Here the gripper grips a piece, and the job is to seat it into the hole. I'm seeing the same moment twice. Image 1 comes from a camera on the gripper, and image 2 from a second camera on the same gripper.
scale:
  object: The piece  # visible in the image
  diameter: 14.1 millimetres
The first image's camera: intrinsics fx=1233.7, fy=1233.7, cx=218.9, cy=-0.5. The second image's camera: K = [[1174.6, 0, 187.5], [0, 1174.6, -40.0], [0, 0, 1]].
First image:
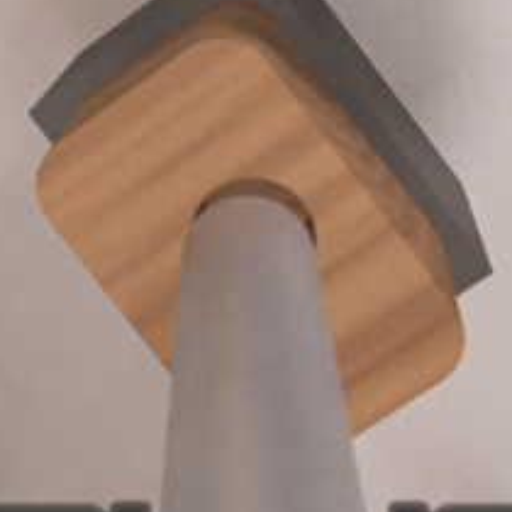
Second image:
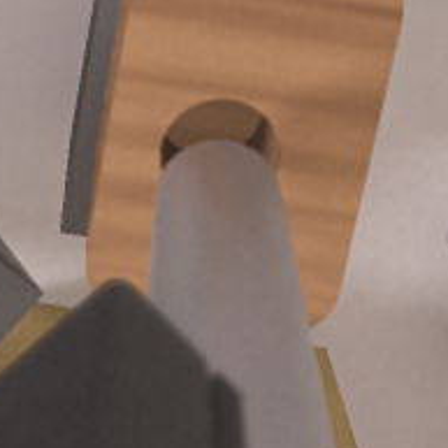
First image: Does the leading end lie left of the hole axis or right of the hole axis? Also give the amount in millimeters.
0.3 mm left
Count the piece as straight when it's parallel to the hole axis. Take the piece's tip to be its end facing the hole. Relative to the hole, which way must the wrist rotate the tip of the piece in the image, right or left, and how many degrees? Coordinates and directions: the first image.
Right, 4 degrees
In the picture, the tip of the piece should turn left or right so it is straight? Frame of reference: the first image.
right
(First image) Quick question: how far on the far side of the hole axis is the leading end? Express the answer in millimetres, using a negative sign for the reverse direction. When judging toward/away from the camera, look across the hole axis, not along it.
-1.5
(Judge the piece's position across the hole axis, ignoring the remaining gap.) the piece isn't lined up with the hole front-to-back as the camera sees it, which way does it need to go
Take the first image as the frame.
back, away from the camera
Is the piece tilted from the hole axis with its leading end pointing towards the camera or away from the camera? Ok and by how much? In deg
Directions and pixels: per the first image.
1° away
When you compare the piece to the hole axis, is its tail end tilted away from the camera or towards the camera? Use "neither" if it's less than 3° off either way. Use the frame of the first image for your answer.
neither
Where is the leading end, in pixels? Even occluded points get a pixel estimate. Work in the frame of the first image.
(247, 256)
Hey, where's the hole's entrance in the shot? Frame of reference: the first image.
(252, 238)
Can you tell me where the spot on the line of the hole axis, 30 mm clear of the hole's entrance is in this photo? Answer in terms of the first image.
(235, 361)
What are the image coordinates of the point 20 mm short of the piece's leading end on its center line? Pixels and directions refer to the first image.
(252, 340)
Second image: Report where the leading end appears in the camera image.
(217, 197)
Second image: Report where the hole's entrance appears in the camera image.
(220, 156)
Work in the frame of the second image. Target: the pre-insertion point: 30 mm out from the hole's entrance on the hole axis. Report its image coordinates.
(246, 281)
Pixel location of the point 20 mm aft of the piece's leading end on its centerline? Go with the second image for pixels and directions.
(223, 276)
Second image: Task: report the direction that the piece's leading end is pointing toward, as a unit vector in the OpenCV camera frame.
[0.00, -0.18, 0.98]
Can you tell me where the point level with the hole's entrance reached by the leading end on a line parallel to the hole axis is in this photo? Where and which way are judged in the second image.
(211, 165)
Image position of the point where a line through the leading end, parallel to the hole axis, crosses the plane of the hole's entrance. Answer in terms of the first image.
(251, 225)
